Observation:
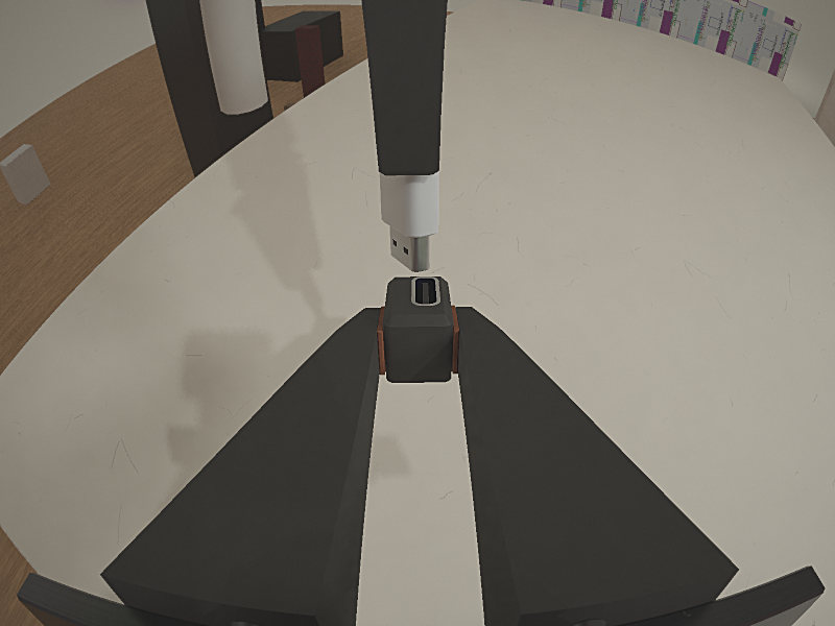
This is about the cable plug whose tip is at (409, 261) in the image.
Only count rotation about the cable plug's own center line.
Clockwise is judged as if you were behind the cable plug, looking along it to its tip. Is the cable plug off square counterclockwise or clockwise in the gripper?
counterclockwise

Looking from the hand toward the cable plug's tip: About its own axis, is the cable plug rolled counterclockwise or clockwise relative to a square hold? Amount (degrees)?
counterclockwise, 27°

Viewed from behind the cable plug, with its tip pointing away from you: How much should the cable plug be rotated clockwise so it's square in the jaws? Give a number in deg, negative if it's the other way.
27
